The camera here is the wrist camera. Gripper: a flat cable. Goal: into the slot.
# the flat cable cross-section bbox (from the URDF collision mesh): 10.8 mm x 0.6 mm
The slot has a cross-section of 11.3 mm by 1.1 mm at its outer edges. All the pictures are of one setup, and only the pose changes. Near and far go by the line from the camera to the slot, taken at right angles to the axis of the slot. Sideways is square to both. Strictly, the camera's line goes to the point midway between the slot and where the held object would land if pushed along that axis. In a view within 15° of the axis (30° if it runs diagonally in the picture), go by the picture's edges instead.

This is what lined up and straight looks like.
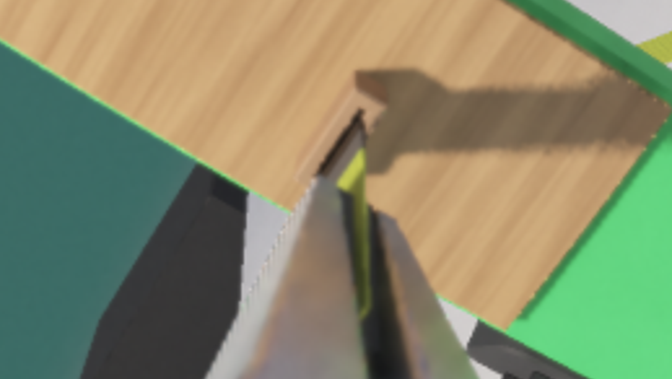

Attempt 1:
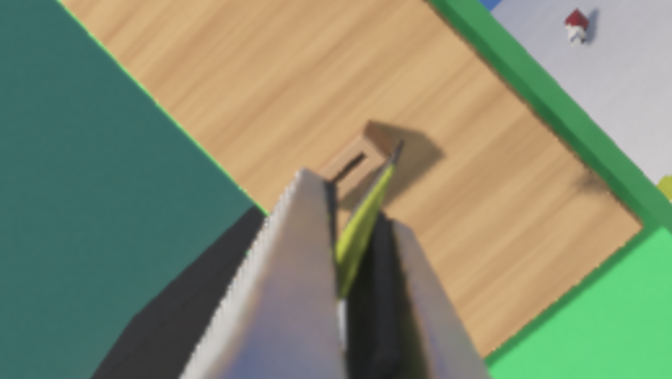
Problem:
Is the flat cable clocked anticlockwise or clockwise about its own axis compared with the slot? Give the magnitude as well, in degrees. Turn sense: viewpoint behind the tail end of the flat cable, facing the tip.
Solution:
Anticlockwise, 12°
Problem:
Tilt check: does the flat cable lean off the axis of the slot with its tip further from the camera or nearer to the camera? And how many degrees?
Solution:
Further, 1°
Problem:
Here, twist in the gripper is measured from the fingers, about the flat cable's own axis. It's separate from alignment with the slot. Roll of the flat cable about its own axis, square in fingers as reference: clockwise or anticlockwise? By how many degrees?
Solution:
0°
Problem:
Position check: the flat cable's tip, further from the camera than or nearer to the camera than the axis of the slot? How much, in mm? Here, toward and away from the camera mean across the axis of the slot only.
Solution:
Nearer, 10 mm
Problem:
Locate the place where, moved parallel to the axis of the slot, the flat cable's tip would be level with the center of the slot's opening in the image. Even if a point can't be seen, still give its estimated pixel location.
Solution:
(395, 133)
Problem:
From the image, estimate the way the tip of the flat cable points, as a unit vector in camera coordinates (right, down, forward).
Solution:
[0.14, -0.17, 0.98]

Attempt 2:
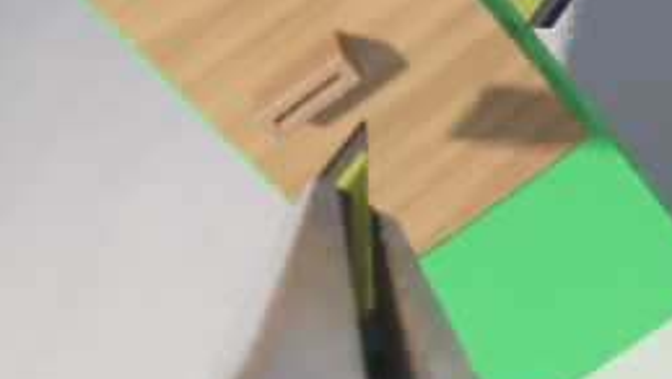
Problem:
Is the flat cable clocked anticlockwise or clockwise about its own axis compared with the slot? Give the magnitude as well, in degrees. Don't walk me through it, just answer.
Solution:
Anticlockwise, 16°
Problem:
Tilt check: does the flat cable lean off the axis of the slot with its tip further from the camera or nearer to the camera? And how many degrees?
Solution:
Further, 11°
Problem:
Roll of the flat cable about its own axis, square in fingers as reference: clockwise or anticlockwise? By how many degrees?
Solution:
Clockwise, 4°
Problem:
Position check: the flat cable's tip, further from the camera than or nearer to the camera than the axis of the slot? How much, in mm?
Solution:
Further, 1 mm
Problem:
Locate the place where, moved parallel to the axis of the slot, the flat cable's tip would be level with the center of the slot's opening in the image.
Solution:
(328, 104)
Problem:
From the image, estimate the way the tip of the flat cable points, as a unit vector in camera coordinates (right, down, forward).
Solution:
[-0.01, -0.25, 0.97]

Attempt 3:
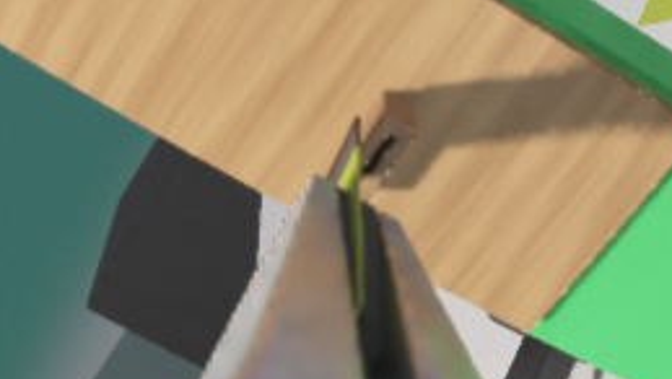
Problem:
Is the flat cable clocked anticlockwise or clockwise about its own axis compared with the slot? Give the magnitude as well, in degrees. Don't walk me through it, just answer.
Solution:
Anticlockwise, 9°
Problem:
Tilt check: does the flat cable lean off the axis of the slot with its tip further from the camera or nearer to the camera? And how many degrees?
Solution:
Further, 7°
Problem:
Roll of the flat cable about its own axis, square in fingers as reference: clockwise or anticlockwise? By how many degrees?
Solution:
Anticlockwise, 9°
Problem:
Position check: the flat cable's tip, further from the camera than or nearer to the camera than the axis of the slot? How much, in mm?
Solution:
Nearer, 3 mm
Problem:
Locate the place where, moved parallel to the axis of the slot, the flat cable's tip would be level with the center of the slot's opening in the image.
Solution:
(341, 147)
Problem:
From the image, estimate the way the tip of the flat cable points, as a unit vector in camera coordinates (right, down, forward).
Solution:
[-0.01, -0.25, 0.97]

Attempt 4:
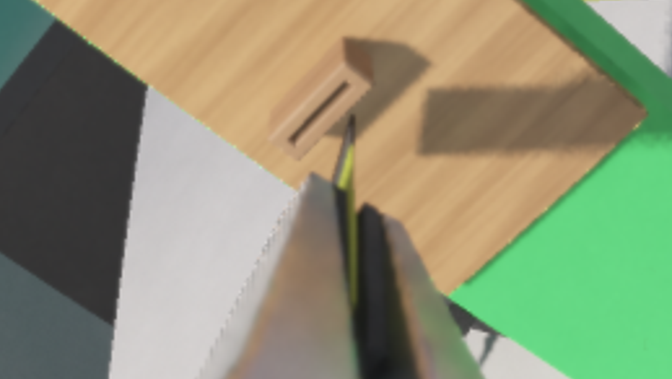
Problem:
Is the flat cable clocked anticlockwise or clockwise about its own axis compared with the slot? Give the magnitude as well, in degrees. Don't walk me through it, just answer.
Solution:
Anticlockwise, 26°
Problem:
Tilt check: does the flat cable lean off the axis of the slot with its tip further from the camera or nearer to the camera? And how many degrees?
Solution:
Further, 9°
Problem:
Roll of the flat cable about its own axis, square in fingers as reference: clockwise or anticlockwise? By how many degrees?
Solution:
Anticlockwise, 17°
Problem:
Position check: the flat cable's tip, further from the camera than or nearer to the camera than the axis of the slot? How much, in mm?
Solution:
Further, 4 mm
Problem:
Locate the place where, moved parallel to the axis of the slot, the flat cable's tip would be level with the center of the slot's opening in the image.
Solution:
(341, 142)
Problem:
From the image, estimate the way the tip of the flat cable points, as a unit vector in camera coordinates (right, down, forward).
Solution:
[-0.01, -0.25, 0.97]

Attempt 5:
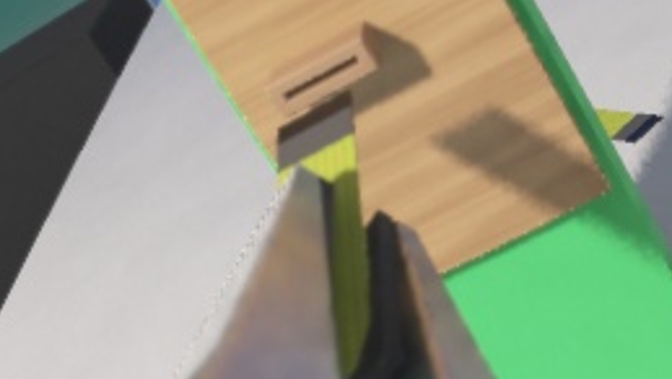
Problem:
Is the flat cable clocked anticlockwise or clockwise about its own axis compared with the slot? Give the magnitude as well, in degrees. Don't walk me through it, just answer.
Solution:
Anticlockwise, 1°
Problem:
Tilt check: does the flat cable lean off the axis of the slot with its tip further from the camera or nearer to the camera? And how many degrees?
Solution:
Nearer, 8°
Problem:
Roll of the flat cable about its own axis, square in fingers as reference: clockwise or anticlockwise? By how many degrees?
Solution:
Clockwise, 26°
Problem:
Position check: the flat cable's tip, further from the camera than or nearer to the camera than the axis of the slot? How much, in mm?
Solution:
0 mm
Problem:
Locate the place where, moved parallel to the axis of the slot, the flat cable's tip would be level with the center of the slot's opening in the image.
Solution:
(322, 79)
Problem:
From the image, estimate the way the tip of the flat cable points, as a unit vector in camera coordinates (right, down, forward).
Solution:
[-0.06, -0.44, 0.89]
